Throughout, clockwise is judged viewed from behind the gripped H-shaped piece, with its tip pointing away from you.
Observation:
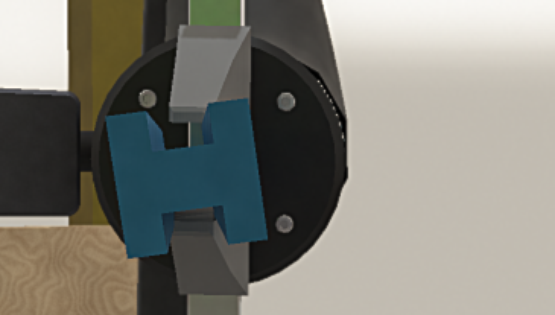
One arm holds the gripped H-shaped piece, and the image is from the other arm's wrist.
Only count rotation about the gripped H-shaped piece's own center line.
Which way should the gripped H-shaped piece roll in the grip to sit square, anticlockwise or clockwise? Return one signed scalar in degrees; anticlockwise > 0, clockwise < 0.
8
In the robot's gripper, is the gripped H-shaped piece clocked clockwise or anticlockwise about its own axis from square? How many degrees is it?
8 deg clockwise
